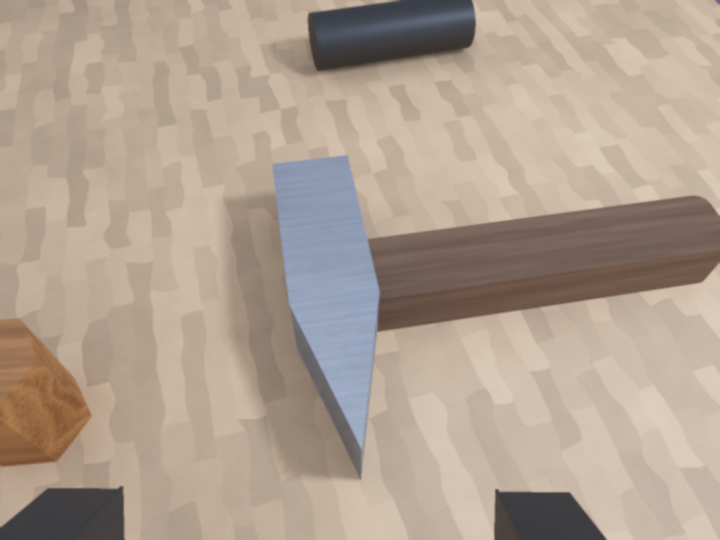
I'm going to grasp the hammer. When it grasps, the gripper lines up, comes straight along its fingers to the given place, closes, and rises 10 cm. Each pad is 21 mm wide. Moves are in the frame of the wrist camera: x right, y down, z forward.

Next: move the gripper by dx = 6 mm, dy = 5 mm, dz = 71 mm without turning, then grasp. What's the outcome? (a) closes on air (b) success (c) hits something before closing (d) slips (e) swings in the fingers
e
